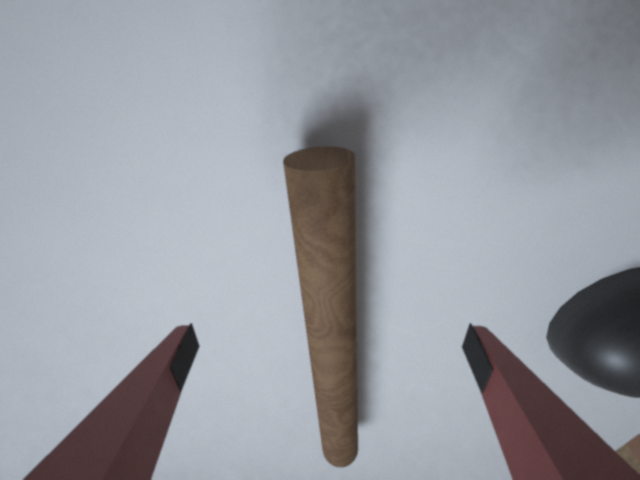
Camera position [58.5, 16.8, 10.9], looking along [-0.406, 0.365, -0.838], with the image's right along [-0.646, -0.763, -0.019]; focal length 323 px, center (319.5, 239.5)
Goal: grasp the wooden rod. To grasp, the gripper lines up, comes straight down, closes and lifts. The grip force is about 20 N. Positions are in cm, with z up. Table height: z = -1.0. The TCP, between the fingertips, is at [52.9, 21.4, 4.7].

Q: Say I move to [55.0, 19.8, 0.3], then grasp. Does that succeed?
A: Yes

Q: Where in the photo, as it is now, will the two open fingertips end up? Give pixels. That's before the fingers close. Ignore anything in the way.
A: [220, 187] and [436, 185]

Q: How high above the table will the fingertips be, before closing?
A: 1.3 cm

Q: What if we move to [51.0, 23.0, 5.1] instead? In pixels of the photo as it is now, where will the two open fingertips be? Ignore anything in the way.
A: [208, 399] and [451, 401]
